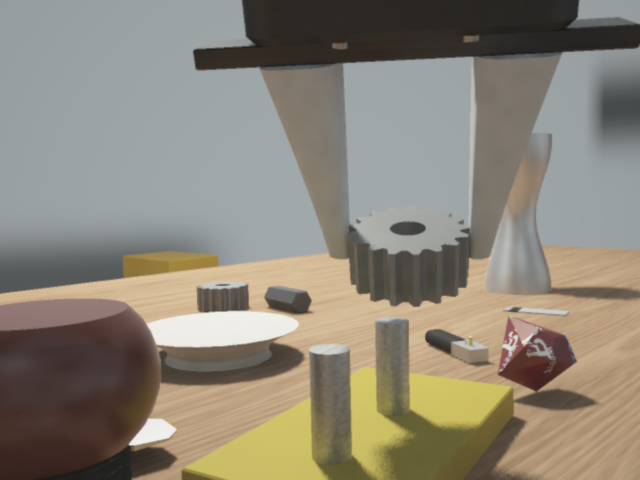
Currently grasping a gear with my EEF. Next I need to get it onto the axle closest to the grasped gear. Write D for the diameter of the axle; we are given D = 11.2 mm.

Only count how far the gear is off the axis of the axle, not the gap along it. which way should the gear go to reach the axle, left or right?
left

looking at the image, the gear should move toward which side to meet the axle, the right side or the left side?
the left side

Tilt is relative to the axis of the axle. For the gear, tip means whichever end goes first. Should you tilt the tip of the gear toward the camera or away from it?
toward
